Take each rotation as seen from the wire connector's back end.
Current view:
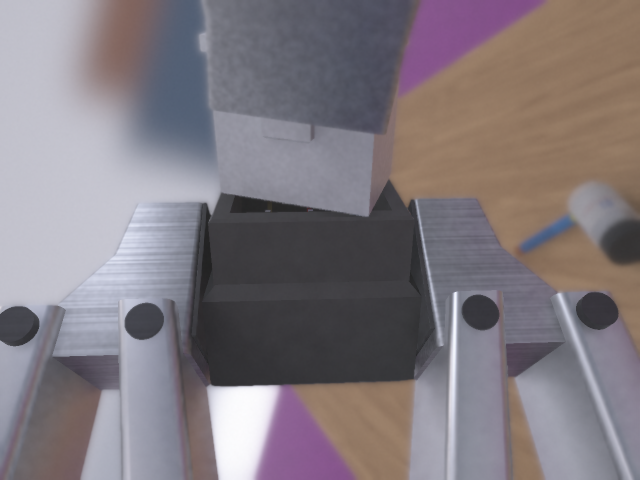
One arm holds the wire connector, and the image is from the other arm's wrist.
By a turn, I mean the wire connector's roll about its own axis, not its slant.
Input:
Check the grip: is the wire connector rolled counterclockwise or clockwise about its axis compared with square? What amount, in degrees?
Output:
15 degrees clockwise
